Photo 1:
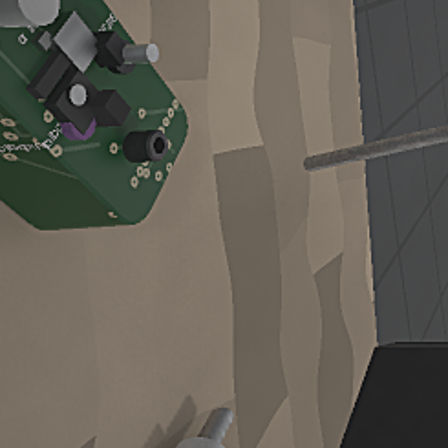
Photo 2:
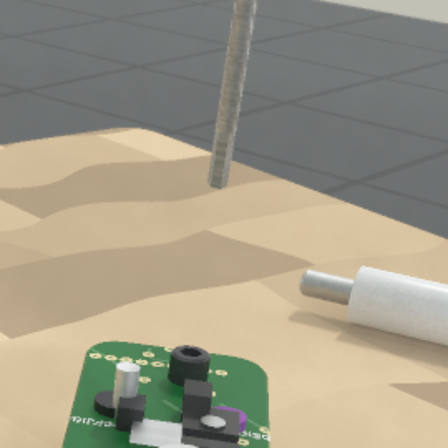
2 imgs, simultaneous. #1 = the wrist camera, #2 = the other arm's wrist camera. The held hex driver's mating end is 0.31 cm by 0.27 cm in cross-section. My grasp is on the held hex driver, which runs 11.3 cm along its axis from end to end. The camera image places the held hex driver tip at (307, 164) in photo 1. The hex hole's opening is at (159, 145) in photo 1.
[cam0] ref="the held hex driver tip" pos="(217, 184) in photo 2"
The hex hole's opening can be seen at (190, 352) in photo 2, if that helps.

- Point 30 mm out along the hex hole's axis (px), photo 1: (318, 135)
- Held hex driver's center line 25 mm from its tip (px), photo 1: (420, 139)
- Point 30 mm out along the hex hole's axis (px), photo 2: (215, 169)
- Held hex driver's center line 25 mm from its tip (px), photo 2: (239, 39)
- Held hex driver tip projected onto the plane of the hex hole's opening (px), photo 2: (197, 333)
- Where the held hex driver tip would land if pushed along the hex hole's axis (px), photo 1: (178, 172)
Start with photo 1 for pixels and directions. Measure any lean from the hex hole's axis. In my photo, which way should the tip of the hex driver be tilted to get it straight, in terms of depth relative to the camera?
Toward the camera
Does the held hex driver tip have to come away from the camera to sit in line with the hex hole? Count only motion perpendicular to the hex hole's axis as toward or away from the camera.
No
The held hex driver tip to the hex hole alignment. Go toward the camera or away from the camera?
Toward
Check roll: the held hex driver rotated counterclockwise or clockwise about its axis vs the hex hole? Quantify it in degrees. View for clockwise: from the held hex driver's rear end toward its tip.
Clockwise, 9°
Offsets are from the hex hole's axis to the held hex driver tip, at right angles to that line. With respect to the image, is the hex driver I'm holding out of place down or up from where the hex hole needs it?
down
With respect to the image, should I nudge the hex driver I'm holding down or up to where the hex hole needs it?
up
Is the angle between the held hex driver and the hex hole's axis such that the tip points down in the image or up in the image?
Down
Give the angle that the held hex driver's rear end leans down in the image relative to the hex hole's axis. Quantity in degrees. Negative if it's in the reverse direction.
-9
